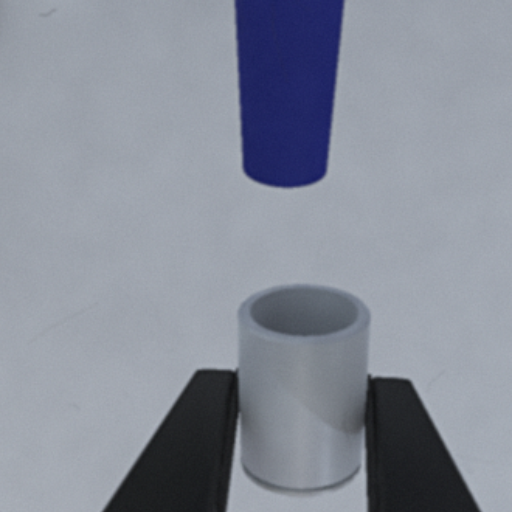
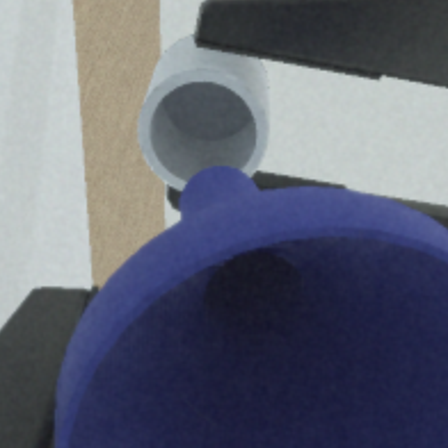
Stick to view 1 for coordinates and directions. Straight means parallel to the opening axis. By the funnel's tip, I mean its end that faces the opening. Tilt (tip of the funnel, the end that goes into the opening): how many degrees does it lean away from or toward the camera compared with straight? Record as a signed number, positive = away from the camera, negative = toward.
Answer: 9°

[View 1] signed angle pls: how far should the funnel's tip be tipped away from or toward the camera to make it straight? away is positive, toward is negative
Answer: -9°

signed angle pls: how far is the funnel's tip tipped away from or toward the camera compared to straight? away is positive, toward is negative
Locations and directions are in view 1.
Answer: +9°

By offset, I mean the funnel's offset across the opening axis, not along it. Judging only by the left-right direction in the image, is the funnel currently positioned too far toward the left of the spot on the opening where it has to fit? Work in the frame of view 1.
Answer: Yes

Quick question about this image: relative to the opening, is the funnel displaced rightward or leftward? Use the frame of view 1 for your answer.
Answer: It's displaced leftward.

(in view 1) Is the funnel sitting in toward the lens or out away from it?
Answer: in

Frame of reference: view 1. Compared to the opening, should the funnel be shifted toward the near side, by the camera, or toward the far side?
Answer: Toward the far side, 4 mm.
